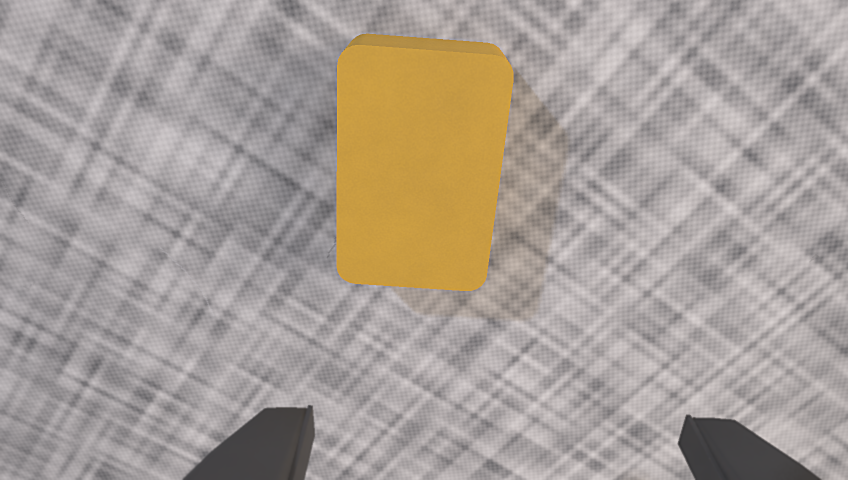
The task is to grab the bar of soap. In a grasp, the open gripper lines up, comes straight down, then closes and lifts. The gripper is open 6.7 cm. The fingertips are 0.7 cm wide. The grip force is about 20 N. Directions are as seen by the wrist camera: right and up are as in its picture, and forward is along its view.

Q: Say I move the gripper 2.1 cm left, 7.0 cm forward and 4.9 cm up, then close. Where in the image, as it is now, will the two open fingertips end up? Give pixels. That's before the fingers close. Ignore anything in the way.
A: (287, 185) and (508, 190)

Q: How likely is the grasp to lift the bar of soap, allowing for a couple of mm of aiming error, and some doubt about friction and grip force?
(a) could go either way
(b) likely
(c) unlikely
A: c

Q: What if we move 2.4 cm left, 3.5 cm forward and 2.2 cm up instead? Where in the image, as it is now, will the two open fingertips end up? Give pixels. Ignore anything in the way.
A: (241, 282) and (517, 289)

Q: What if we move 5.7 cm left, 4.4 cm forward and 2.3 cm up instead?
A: (125, 276) and (386, 283)

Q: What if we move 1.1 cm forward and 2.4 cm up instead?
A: (324, 283) and (657, 291)

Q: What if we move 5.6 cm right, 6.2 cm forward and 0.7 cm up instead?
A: (547, 327) and (779, 333)
